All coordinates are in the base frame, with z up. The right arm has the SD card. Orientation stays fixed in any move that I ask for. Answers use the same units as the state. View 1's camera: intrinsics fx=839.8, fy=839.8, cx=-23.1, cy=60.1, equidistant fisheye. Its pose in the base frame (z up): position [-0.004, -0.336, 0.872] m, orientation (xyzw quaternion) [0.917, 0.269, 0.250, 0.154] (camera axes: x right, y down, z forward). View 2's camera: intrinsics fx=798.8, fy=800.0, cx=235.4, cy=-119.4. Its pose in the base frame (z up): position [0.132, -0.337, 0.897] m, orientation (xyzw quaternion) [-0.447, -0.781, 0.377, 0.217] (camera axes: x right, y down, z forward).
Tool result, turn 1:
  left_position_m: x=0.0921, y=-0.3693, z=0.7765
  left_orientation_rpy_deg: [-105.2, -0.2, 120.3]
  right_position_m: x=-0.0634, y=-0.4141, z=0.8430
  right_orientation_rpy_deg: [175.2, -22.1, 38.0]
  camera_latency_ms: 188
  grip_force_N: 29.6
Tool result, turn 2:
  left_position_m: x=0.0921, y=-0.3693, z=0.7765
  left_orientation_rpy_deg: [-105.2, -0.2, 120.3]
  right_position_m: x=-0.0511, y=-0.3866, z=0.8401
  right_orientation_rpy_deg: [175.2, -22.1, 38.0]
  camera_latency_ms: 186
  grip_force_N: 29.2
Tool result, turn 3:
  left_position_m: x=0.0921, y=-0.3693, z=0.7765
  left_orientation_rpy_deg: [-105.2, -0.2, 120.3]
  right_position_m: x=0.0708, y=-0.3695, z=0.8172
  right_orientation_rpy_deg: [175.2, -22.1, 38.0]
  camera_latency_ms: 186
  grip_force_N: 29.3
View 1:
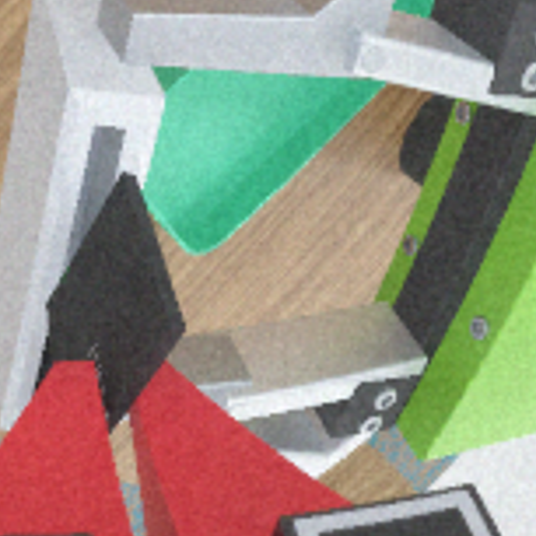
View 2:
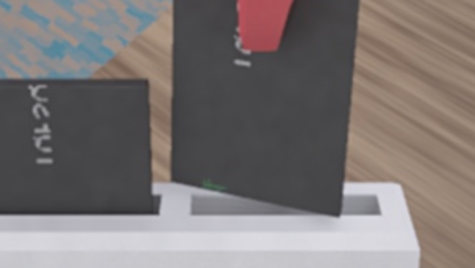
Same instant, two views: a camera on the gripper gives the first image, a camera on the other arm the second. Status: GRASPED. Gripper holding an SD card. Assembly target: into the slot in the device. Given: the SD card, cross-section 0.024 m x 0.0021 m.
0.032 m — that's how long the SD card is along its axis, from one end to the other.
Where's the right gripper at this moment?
x=0.0708, y=-0.3695, z=0.8172
